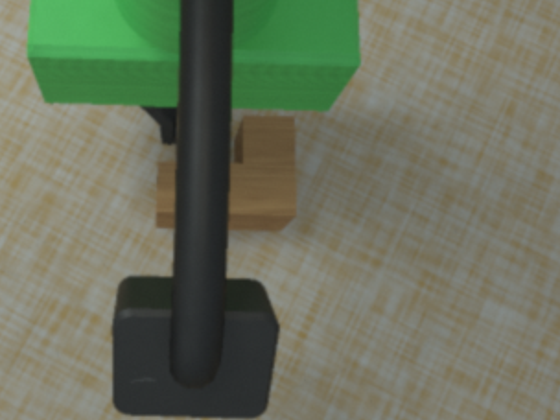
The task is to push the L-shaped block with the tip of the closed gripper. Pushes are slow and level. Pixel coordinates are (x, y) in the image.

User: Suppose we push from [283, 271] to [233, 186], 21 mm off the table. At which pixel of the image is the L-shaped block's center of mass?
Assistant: [233, 185]

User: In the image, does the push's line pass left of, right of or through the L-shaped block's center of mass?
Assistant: Through it

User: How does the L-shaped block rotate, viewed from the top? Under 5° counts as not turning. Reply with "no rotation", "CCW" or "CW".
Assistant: no rotation
